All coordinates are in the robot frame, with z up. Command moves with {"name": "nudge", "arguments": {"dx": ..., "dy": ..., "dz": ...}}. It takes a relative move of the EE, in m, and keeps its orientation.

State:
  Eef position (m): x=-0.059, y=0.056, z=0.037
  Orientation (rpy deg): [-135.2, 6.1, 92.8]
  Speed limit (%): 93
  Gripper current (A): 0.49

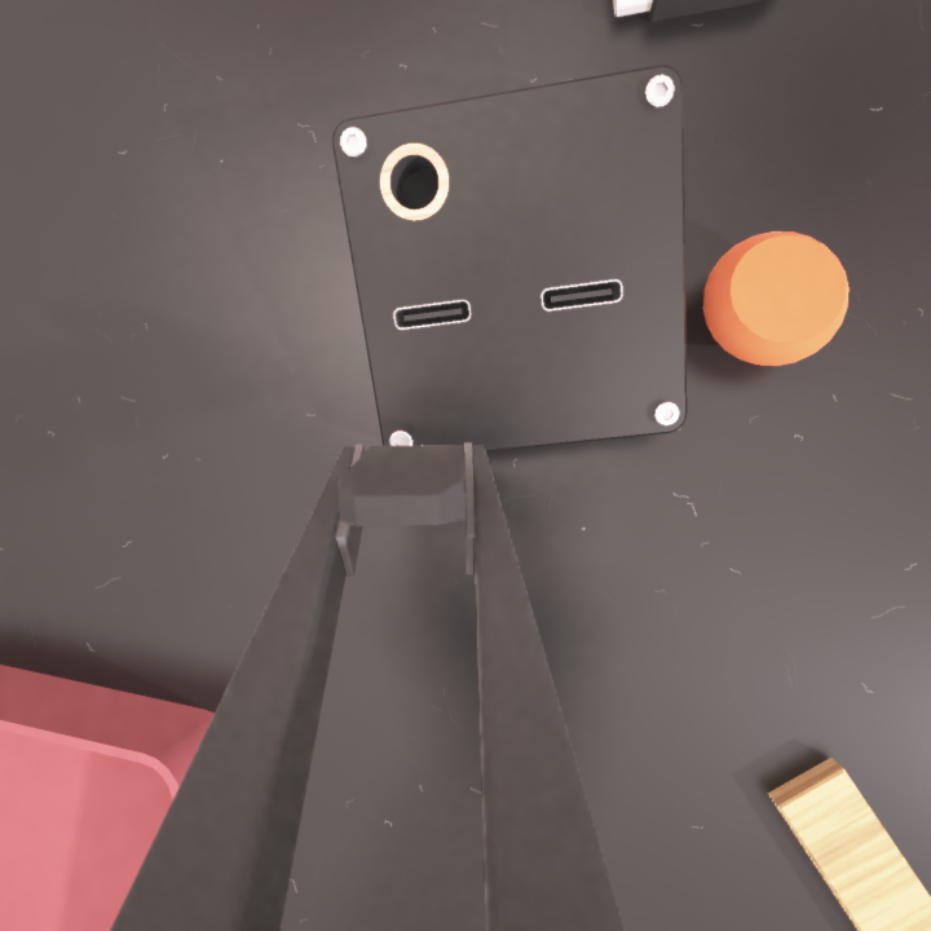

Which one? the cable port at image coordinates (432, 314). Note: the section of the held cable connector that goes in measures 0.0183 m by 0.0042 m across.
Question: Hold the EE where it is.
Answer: {"name": "nudge", "arguments": {"dx": 0.000, "dy": 0.000, "dz": 0.000}}
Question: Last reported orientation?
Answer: [-135.2, 6.1, 92.8]
